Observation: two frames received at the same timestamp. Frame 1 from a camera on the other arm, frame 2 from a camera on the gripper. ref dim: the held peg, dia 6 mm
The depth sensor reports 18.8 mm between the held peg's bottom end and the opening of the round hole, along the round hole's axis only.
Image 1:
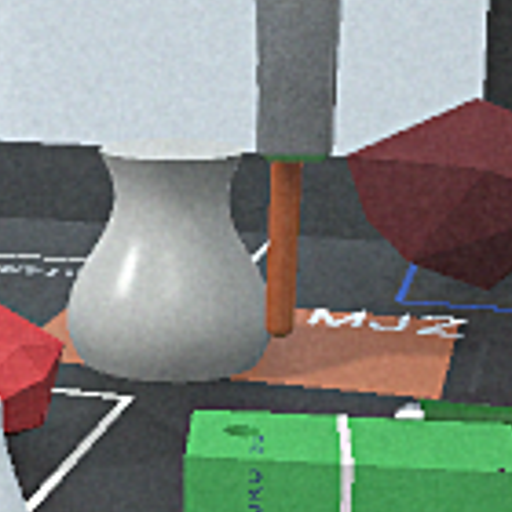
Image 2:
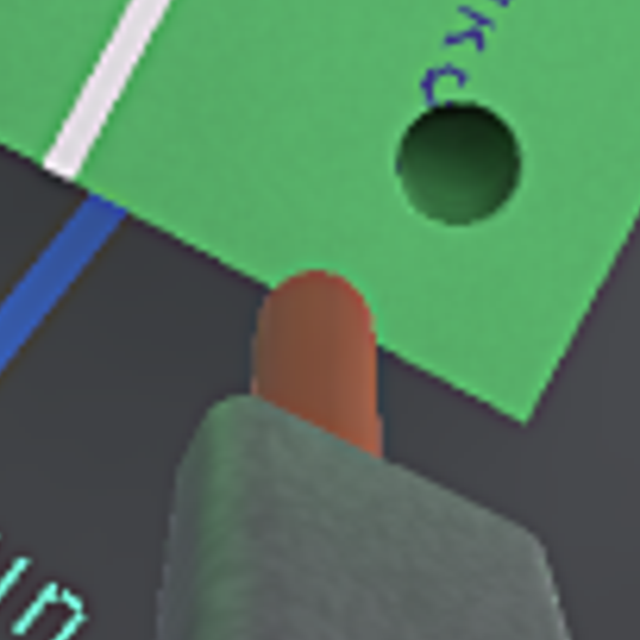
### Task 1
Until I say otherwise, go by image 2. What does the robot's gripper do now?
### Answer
Swing the held peg's tail end 2° away from the camera, pivoting on its tip. Move the held peg 0.0080 m right and 0.0006 m towards the camera. Then slide it straight in.
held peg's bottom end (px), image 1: [278, 336]
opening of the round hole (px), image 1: [242, 430]
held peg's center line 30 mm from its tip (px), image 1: [285, 193]
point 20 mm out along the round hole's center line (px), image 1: [245, 336]
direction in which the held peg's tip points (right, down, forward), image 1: [0.00, 0.96, 0.27]
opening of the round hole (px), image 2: [458, 165]
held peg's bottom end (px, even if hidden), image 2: [315, 312]
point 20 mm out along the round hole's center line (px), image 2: [472, 303]
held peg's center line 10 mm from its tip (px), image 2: [314, 388]
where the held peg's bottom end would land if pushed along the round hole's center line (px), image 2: [319, 181]
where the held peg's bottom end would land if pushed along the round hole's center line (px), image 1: [275, 424]

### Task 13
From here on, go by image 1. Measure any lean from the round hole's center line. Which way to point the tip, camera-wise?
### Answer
Toward the camera.
